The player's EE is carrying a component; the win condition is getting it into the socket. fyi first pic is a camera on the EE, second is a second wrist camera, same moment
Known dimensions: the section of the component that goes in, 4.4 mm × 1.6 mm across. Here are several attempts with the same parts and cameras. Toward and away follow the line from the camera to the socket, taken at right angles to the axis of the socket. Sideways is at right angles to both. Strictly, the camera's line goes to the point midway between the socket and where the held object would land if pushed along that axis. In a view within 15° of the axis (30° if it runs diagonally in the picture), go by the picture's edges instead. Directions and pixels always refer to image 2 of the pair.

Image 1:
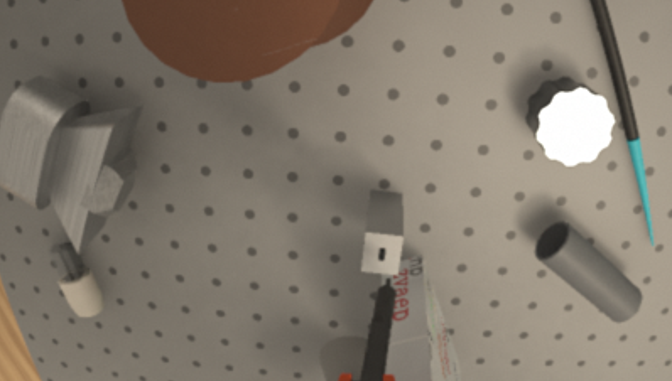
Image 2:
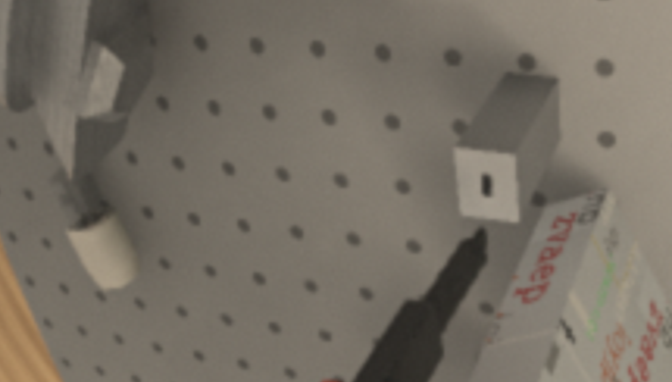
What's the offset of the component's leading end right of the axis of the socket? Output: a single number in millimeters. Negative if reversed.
+4

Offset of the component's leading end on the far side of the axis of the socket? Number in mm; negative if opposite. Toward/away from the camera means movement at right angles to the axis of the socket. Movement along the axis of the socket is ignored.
+2

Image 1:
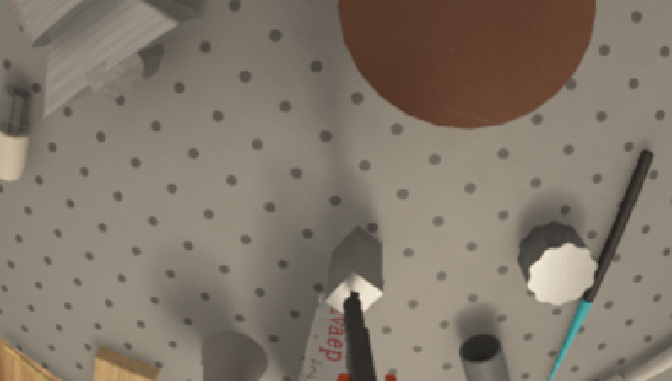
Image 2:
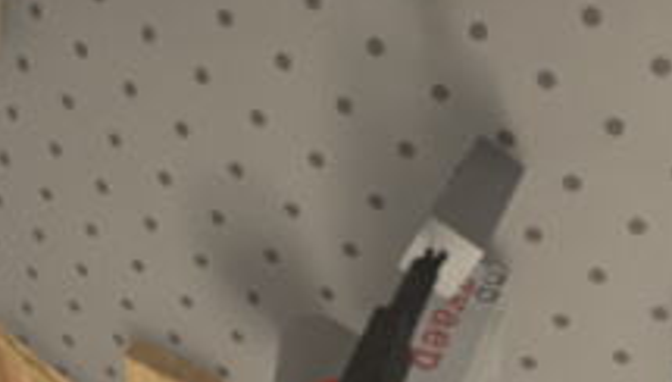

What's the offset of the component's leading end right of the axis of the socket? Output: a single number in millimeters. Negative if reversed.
-2

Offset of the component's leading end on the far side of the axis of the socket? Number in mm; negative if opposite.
-2
